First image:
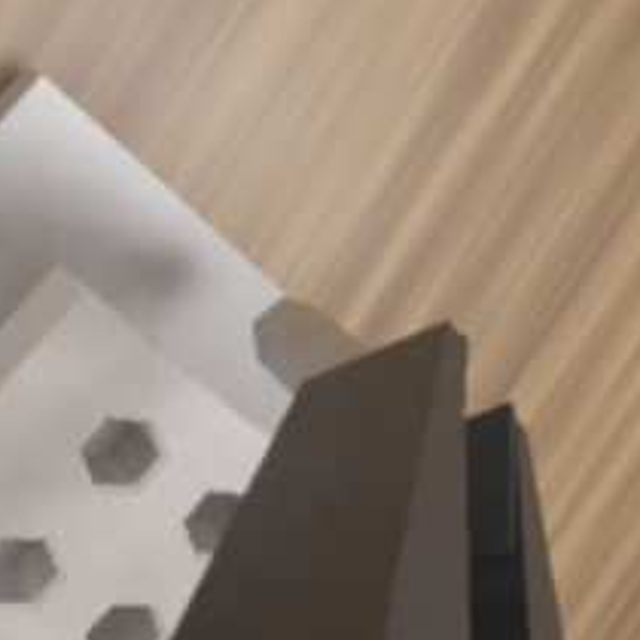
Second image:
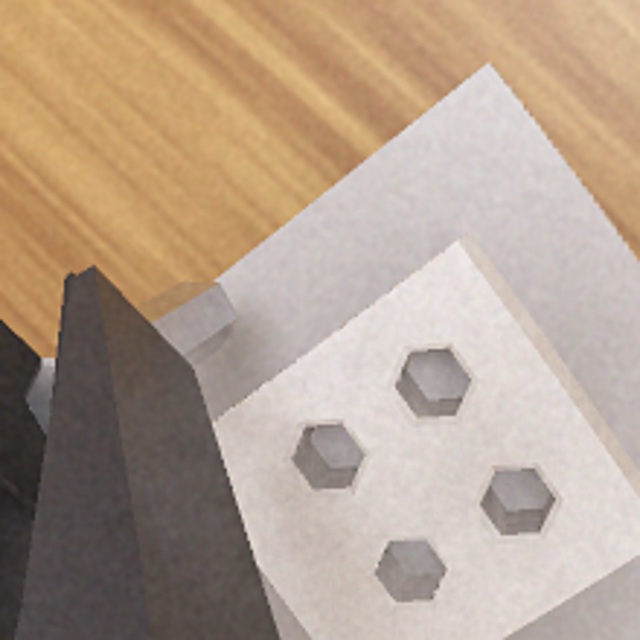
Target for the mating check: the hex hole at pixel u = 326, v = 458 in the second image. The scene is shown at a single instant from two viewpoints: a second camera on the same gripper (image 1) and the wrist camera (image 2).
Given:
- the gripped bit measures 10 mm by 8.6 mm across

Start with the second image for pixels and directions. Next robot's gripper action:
Tilt the gripped bit's tail end 3° up in the image, pivoting on its tip. Roll it 9° counterclockwise, as seen from its tail end. Move the gripped bit 15 mm right and 21 mm down in the image. Then guide it straight in.
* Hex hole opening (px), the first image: (122, 455)
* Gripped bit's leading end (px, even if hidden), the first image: (286, 332)
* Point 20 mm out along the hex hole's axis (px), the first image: (168, 519)
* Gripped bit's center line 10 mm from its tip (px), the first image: (313, 356)
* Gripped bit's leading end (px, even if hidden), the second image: (203, 313)
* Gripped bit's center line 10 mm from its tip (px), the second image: (177, 330)
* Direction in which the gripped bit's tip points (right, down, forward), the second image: [0.39, -0.23, 0.89]
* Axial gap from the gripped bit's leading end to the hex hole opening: 9 mm
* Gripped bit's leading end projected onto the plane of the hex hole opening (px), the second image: (224, 303)
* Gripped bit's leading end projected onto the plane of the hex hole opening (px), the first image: (261, 312)
